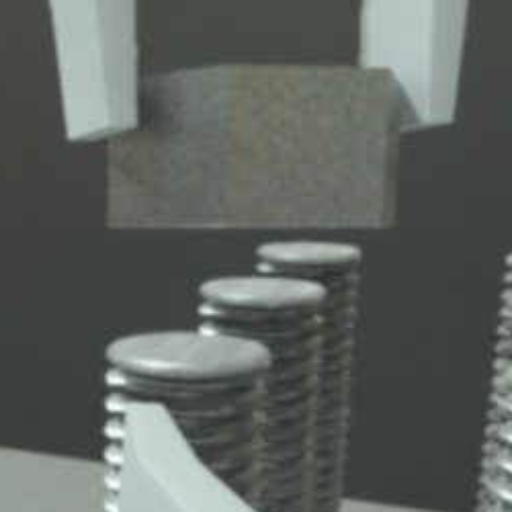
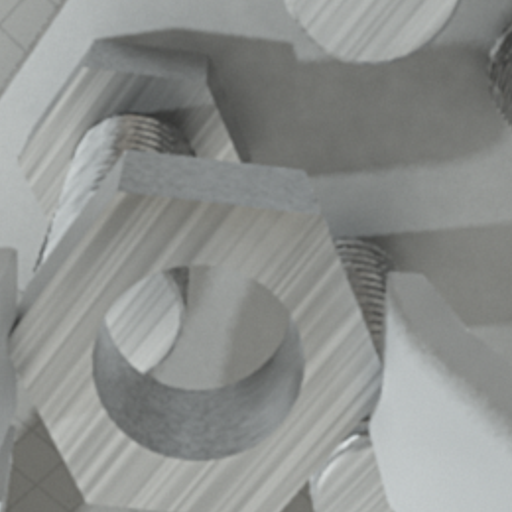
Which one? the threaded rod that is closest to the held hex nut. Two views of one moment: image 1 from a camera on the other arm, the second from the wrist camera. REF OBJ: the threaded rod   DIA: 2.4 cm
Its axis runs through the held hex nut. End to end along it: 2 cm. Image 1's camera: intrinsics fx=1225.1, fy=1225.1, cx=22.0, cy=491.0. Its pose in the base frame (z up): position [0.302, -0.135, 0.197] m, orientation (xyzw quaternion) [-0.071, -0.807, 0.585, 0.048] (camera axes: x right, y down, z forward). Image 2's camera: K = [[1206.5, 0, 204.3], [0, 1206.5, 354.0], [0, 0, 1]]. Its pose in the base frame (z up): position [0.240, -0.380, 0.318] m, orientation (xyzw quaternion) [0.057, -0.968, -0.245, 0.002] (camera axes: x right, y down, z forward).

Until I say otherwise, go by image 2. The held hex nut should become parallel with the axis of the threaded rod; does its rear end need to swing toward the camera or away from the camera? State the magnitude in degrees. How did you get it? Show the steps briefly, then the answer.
If it were straight, the held hex nut would be seen about 26° from end-on
It's seen about 20° from end-on
Its rear end leans 26 - 20 = 6° toward the camera, so its leading end points away from the camera
Answer: 6 deg away
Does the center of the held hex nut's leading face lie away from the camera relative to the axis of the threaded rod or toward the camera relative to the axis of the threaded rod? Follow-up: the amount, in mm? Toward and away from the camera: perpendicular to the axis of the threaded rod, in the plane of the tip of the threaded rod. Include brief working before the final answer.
Image 2: leading end at (197, 304), threaded rod at (104, 315)
Image 1: leading end at (253, 227), threaded rod at (188, 347)
Let g be the gap along the axis, d the offset away from image 2's camera, and s the offset to the right in image 2
s ≈ 12.4 mm
In image 2 it looks -3.9 mm out along the axis: 0.46 g + 0.89 d - 0.07 s = -3.9
In image 1 it looks 17.9 mm out along the axis: 0.98 g - 0.19 d + 0.05 s = 17.9
Solving: g = 15.4 mm, d = -11.4 mm
Answer: 11.4 mm toward
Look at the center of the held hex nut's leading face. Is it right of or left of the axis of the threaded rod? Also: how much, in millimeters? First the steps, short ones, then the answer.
Leading end at (197, 304), threaded rod at (104, 315)
Gap along the axis ≈ 15.4 mm
Pushed straight on, it lands at (200, 256)
Its miss has a component of 86.9 px right
Scale that way ≈ 7.02 px/mm
Offset = 86.9 / 7.02 = 12.4 mm
Answer: 12.4 mm right
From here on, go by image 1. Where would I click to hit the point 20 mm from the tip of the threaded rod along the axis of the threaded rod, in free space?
(193, 203)
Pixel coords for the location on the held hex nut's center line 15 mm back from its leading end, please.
(257, 122)
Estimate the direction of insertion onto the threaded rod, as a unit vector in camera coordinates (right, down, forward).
[0.01, 0.95, 0.31]
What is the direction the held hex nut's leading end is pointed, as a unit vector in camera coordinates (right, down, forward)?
[0.00, 0.98, 0.21]
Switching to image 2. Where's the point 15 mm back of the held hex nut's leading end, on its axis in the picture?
(198, 348)
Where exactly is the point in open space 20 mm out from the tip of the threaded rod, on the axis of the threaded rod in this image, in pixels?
(89, 383)
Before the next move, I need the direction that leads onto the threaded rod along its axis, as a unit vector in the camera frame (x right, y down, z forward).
[0.02, -0.47, 0.88]
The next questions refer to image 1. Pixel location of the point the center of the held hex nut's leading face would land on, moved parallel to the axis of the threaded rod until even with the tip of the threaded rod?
(248, 330)
